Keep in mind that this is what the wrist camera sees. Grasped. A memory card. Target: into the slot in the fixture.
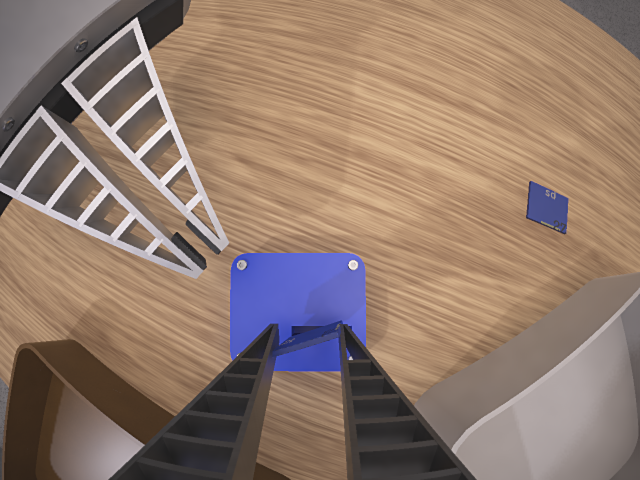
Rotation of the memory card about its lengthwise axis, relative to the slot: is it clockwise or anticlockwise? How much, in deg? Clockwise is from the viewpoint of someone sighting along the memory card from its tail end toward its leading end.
19° anticlockwise
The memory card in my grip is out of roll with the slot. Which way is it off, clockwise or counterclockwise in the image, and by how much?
Counterclockwise, by 19°.
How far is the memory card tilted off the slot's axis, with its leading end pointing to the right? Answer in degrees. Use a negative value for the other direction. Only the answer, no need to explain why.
6
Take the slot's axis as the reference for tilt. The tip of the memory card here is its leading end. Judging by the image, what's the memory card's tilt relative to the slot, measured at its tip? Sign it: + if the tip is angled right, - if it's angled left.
6°
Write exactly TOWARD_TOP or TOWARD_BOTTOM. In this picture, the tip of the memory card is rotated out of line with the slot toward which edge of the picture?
TOWARD_TOP
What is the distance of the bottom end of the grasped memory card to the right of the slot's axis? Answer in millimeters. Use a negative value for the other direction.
-2.3
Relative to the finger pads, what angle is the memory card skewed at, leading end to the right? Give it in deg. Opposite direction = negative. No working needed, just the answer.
6
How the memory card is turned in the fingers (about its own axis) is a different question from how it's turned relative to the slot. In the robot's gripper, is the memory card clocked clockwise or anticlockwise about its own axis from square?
anticlockwise
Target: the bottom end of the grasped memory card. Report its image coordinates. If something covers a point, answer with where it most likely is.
(316, 331)
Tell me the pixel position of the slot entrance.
(321, 331)
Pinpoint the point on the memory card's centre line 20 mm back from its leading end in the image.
(309, 339)
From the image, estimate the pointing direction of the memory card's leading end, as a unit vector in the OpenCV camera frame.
[0.10, 0.11, 0.99]
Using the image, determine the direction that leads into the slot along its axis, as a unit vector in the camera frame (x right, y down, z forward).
[0.00, 0.17, 0.99]
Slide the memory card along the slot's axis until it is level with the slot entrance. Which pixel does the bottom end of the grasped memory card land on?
(316, 330)
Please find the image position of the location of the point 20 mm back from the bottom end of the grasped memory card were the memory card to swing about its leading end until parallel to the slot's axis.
(314, 336)
